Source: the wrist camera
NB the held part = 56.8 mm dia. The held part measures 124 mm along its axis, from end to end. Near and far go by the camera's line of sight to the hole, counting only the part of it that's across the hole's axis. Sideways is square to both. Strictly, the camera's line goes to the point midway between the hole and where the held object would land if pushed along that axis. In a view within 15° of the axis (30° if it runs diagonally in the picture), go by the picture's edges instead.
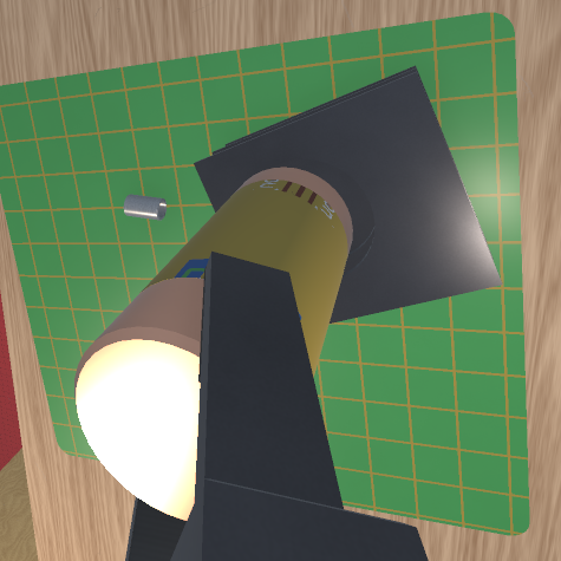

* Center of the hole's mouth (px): (306, 222)
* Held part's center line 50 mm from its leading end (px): (258, 279)
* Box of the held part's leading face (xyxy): [235, 170, 348, 276]
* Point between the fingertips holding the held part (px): (211, 361)
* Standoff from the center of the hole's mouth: 10.3 mm
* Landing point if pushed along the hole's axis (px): (294, 217)
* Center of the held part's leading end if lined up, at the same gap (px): (302, 230)
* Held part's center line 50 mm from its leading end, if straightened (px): (260, 271)
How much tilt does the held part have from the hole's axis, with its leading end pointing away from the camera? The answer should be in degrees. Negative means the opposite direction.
-4.0
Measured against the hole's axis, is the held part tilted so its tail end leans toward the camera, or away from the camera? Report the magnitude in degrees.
Away, 4.0 degrees
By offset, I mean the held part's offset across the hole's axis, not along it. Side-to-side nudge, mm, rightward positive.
6.1 mm
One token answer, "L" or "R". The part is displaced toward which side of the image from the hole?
L
